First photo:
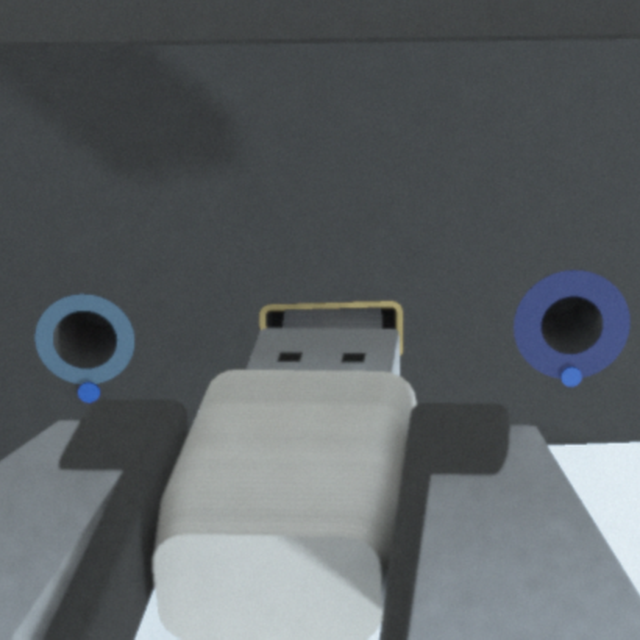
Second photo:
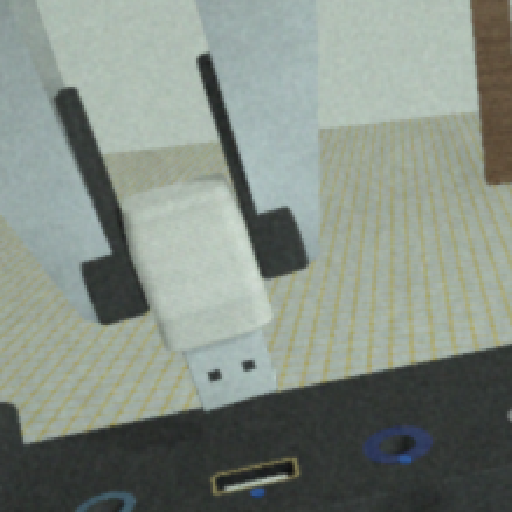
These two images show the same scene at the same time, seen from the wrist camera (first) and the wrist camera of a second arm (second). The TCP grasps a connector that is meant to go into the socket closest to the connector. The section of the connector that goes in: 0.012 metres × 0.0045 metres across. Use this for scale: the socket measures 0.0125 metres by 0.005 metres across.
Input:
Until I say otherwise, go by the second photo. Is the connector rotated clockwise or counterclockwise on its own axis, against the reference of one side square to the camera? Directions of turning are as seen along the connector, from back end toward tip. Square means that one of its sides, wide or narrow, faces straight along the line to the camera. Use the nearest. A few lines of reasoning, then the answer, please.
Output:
Across its tip, its midline runs from (203, 405) to (278, 383)
Square to the camera, that would run from (204, 407) to (277, 381)
So it's rolled about 5° clockwise
So: Clockwise

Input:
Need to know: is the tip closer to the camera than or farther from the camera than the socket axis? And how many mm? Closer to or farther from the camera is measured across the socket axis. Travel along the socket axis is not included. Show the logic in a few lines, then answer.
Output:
The second photo: tip at (241, 394), socket at (255, 475)
The first photo: tip at (330, 350), socket at (331, 332)
Let g be the gap along the axis, d the offset away from the second photo's camera, and s the offset to the right in the second photo
s ≈ 0.3 mm
In the second photo it looks 12.8 mm out along the axis: 0.86 g + 0.51 d = 12.8
In the first photo it looks 1.6 mm out along the axis: 0.38 g - 0.92 d - 0.1 s = 1.6
Solving: g = 12.8 mm, d = 3.5 mm
So: 3.5 mm farther

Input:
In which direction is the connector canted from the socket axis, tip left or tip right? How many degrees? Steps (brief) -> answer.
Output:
Tip at (241, 394)
30 mm back along its center line: (183, 219)
If it were straight, that would be at (204, 211)
The difference has a component of 22.5 px left
At about 7.11 px/mm, that's 22.5 / 7.11 = 3.2 mm
Its back end leans asin(3.2 / 30) = 6° that way, so its tip points right
So: 6 degrees right

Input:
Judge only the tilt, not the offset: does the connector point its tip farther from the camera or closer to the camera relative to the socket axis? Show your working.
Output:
If it were straight, the connector would be seen about 64° from end-on
It's seen about 61° from end-on
Its back end leans 64 - 61 = 3° closer to the camera, so its tip points farther from the camera
So: Farther
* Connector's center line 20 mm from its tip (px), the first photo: (298, 473)
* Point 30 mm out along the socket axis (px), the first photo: (325, 482)
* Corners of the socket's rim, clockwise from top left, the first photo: (265, 309), (396, 306), (397, 354), (267, 358)
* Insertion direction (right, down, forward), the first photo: [-0.09, -0.29, 0.95]
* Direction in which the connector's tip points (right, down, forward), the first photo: [0.02, -0.35, 0.94]
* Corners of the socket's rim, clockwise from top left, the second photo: (215, 476), (292, 459), (296, 475), (216, 493)
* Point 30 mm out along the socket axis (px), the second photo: (220, 301)
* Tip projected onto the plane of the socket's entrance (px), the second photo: (255, 464)
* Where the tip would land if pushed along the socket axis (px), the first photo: (333, 297)

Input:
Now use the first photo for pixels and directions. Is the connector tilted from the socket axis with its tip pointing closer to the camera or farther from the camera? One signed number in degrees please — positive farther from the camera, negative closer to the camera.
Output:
-4
